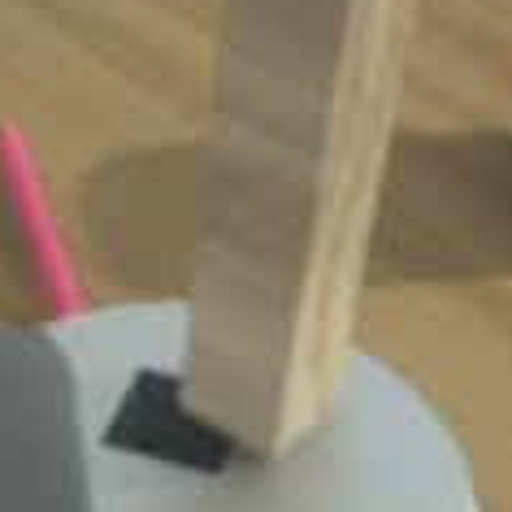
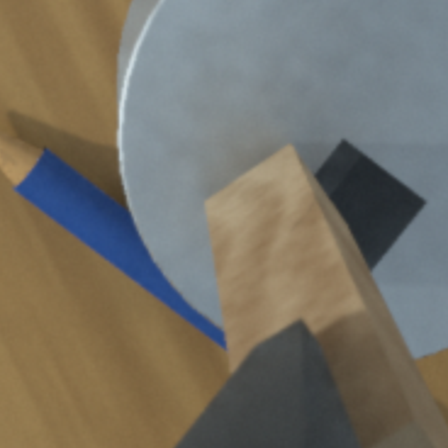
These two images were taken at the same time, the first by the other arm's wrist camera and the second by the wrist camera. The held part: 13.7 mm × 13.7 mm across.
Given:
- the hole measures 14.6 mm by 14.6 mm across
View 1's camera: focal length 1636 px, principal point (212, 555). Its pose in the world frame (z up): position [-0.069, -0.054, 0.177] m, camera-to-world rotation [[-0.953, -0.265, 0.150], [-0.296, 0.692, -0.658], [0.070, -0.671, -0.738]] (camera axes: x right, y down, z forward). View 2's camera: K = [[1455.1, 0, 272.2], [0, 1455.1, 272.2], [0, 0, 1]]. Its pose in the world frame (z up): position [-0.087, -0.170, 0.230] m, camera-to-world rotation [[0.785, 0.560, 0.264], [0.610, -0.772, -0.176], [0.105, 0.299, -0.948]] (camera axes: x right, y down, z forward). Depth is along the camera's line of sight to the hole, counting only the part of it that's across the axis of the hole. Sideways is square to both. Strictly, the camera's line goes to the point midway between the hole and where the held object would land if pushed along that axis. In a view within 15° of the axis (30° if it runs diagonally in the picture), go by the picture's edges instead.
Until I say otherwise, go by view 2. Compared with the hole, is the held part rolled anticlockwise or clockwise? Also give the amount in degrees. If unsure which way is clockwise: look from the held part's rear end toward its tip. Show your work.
Across its tip, its midline runs from (233, 242) to (319, 184)
Matched to the hole, that would run from (244, 253) to (308, 173)
So it's rolled about 18° clockwise
Answer: 18° clockwise

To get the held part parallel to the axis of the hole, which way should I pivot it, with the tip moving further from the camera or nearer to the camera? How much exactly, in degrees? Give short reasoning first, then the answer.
If it were straight, the held part would be seen about 16° from end-on
It's seen about 16° from end-on
Its rear end leans 16 - 16 = 0°
Answer: 0°

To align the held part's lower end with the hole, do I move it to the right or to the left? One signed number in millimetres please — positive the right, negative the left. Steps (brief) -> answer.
Tip at (276, 213), hole at (351, 213)
Gap along the axis ≈ 0.4 mm
Pushed straight in, it lands at (276, 212)
Its miss has a component of 67.2 px to the left
Scale that way ≈ 7.52 px/mm
Offset = 67.2 / 7.52 = 8.9 mm
Answer: 8.9

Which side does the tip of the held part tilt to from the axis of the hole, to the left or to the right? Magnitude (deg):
1° right

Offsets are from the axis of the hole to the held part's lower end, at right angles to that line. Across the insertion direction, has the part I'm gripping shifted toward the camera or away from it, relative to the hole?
It has shifted toward the camera.

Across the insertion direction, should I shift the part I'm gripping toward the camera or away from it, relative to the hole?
I should shift it away from the camera.
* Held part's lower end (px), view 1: (258, 403)
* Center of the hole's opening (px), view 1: (178, 420)
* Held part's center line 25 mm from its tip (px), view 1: (284, 233)
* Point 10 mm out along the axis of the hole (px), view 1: (183, 355)
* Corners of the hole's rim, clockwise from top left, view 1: (139, 366), (254, 396), (218, 476), (98, 444)
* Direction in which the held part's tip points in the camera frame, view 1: [-0.09, 0.67, 0.73]
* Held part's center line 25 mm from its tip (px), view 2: (294, 268)
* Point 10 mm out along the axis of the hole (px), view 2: (363, 233)
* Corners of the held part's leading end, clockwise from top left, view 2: (204, 201), (290, 142), (347, 225), (262, 282)
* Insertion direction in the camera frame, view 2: [-0.10, -0.30, 0.95]
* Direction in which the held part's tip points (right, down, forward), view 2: [-0.08, -0.30, 0.95]
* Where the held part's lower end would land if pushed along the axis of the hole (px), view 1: (258, 405)
